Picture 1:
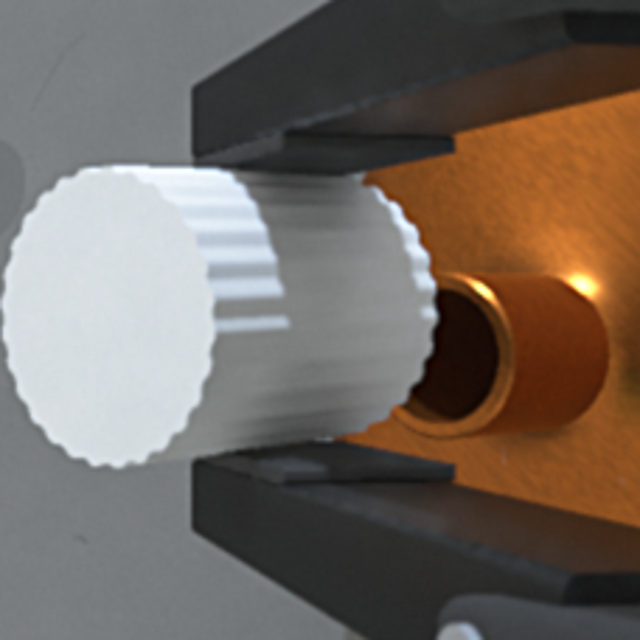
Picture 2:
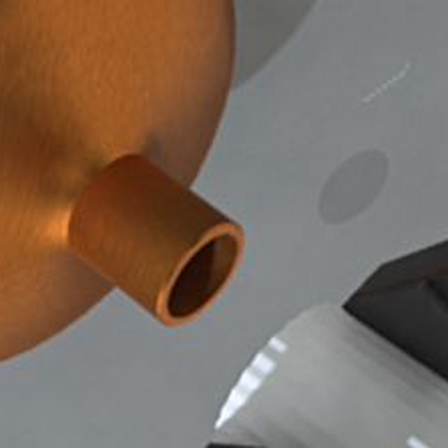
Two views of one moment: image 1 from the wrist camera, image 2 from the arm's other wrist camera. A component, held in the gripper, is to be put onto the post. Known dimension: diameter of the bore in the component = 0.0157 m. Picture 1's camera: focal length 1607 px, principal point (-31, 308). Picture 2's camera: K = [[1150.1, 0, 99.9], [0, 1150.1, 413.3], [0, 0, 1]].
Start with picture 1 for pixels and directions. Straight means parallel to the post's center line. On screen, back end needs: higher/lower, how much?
Higher, 2°

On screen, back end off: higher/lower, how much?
Lower, 2°

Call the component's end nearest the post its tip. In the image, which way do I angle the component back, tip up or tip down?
Tip down

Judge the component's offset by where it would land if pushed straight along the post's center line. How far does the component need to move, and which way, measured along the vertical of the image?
4.3 mm toward the bottom
